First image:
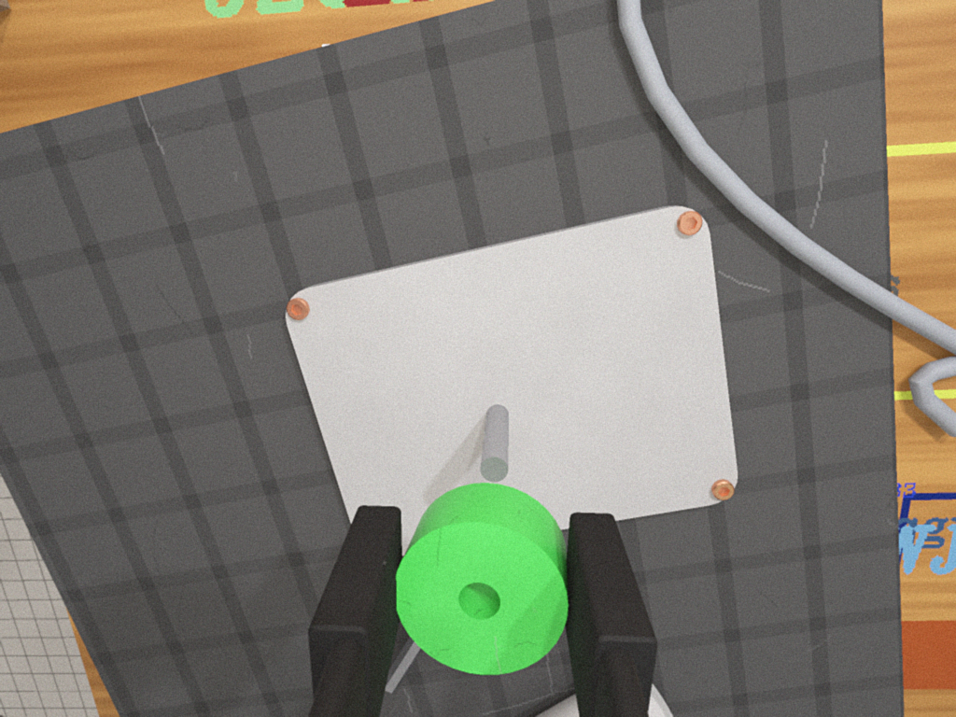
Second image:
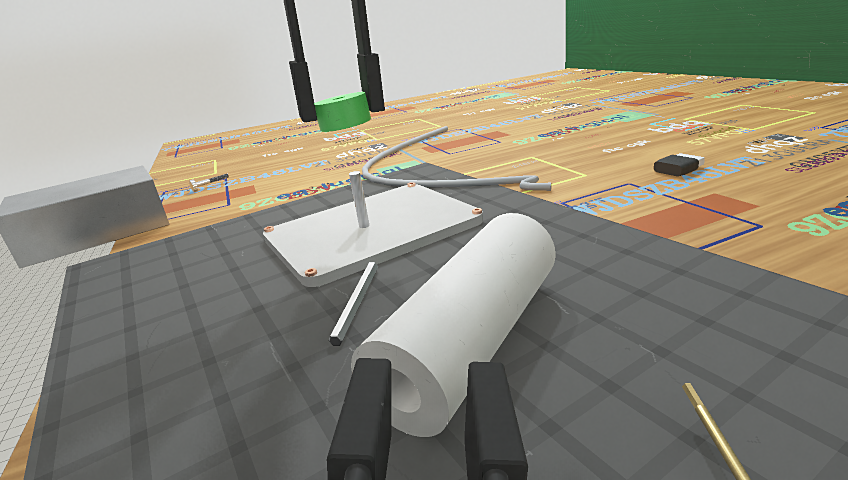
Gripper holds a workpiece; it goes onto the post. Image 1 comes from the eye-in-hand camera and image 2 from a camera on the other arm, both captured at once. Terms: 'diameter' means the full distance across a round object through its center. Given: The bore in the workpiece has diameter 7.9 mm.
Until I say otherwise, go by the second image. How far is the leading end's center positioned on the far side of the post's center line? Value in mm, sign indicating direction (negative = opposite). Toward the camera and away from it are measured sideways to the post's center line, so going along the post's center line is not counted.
-2.9
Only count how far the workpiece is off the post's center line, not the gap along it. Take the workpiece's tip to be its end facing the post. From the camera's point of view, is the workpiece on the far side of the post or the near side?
The near side
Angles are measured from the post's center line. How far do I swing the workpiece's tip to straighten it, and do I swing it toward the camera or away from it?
2°, away from the camera
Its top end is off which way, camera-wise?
Away from the camera.
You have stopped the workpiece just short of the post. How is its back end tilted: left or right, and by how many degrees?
Left, 5°
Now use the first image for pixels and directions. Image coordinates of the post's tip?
(494, 469)
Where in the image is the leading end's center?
(489, 552)
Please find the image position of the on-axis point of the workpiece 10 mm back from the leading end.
(483, 581)
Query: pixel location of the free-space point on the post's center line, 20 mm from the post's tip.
(491, 510)
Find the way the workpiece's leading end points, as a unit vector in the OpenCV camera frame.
[0.13, -0.24, 0.96]
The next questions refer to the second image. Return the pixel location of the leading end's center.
(345, 124)
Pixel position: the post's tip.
(354, 173)
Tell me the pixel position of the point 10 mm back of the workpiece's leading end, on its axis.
(341, 108)
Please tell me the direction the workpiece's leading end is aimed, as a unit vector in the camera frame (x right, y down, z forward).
[0.20, 0.89, 0.40]
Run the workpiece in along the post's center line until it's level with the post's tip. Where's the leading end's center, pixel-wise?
(355, 174)
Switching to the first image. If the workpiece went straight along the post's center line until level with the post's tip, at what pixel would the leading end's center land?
(493, 479)
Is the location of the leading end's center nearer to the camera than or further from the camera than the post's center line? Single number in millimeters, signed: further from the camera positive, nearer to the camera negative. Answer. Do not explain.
2.9
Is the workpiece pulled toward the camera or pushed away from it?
pushed
